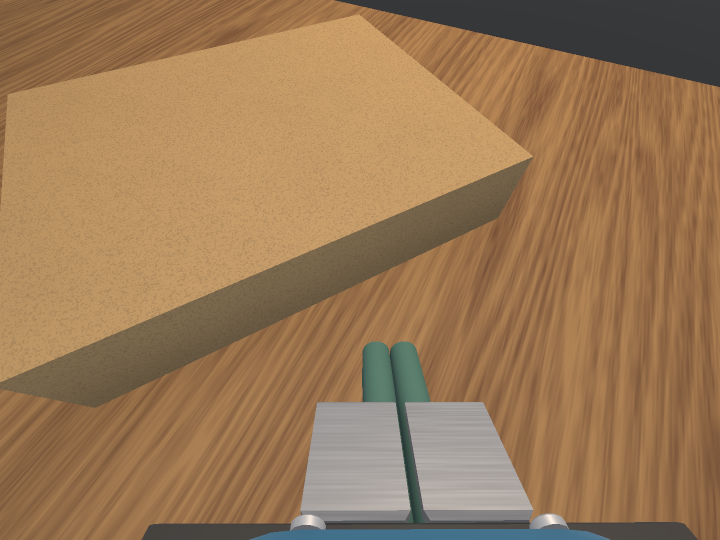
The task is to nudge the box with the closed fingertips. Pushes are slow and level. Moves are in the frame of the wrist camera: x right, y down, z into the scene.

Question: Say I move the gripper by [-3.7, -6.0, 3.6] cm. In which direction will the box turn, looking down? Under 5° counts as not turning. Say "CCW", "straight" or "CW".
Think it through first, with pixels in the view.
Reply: The push goes from [388, 365] to [296, 204].
In the view, it goes mostly up.
The center of mass is at [262, 158]. Projected to the push's height, it's at [253, 131].
The push's line passes through the center of mass.
Pushing up, through the center of mass, slides it with almost no turn.
Answer: straight

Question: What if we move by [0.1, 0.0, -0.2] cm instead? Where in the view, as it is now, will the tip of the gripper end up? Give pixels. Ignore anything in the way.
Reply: [393, 367]

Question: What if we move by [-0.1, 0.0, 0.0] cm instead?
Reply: [386, 365]
